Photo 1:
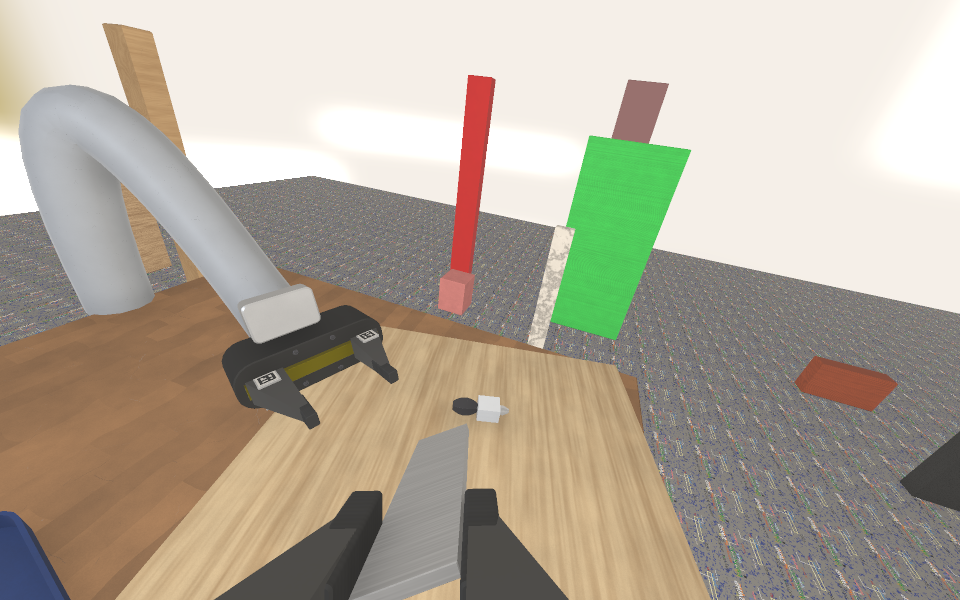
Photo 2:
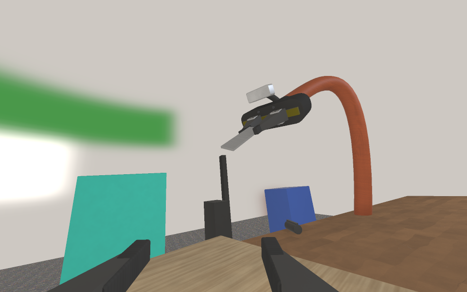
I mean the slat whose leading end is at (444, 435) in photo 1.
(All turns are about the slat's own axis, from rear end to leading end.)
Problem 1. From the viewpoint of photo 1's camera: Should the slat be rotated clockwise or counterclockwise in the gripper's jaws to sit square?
Clockwise
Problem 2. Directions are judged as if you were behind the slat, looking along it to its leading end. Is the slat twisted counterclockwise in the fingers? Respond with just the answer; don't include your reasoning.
Yes
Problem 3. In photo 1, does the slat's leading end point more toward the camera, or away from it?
Away
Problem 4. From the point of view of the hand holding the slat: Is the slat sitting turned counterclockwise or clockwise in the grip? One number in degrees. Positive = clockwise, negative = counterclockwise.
-18
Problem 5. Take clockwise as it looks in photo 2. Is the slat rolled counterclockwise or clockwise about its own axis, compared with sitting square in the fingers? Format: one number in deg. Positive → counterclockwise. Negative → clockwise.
-18
